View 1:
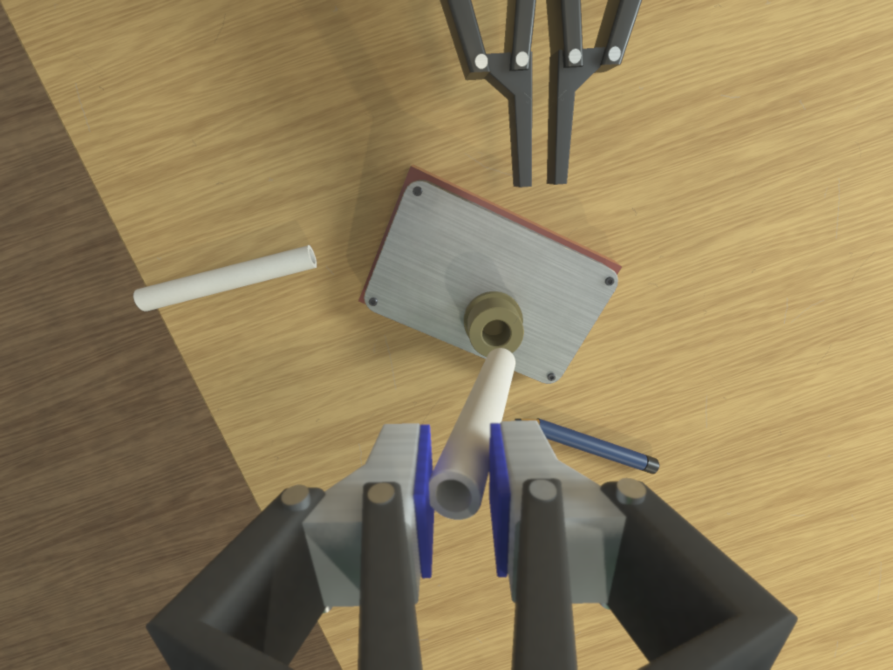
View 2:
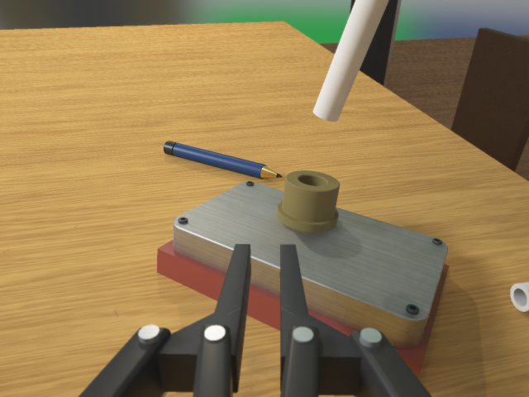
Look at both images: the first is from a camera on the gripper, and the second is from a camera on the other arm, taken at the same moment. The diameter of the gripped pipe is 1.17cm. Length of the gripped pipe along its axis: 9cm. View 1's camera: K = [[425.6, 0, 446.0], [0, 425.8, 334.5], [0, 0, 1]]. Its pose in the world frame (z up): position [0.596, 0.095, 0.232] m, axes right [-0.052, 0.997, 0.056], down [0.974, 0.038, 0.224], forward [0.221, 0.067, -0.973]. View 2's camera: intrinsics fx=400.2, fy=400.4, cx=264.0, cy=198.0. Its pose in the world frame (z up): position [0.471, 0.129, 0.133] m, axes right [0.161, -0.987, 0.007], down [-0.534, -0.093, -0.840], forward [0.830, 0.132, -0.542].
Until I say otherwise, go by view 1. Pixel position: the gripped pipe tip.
[500, 362]
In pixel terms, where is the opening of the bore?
[496, 333]
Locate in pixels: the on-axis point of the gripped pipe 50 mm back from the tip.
[482, 413]
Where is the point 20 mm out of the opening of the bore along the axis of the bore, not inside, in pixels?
[500, 350]
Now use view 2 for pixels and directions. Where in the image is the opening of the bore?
[312, 180]
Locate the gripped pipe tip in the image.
[325, 115]
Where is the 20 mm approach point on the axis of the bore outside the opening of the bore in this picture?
[318, 139]
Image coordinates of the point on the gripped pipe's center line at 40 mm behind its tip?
[363, 22]
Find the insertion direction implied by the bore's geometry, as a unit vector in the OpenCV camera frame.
[-0.09, 0.91, 0.41]
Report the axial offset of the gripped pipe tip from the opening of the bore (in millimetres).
31.1 mm
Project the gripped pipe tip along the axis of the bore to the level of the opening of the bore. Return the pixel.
[315, 180]
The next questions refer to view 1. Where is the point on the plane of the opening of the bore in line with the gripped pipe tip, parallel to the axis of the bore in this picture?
[493, 333]
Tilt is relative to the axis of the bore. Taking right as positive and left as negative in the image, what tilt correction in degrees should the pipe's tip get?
-10°
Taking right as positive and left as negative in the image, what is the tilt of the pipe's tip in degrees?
10°
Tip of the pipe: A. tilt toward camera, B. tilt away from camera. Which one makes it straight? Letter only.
A
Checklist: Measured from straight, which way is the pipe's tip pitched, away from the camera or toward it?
The tip is pitched 10° away from the camera.
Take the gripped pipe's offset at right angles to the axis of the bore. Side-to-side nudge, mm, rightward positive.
1.2 mm
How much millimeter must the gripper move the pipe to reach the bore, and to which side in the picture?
1.2 mm to the right
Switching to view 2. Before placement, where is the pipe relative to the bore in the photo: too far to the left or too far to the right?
It's too far to the right.
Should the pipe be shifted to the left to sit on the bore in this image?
Yes
